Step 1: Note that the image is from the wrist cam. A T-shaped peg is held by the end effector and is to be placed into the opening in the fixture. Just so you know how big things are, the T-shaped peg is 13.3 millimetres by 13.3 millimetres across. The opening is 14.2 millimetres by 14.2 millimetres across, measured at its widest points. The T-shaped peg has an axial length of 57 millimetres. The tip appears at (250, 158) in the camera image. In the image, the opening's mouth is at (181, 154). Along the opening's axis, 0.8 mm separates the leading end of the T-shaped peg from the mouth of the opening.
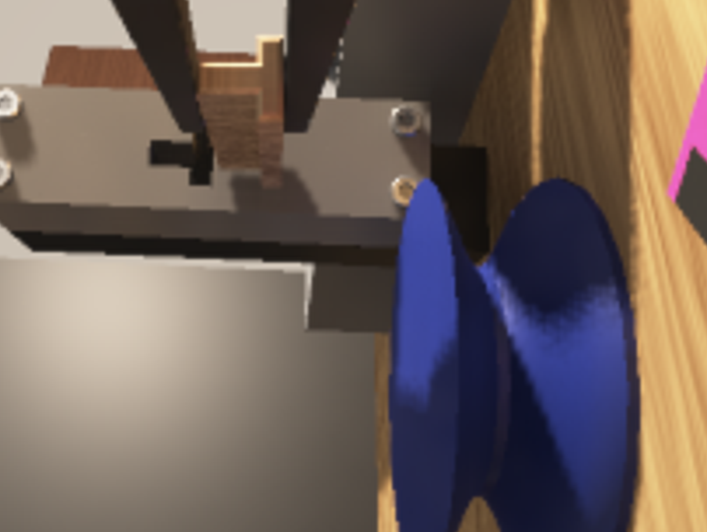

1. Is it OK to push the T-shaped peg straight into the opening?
No. Tilt the T-shaped peg's back end 6° to the far side, pivoting on its tip. Turn it 3° clockwise, as seen from its back end. Move the T-shaped peg 14.7 mm left and 4.1 mm to the far side. Then push it straight in.
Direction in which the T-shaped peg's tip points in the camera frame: [0.00, 0.16, 0.99]
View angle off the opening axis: 20°
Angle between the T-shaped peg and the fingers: 7°
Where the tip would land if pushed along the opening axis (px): (250, 159)
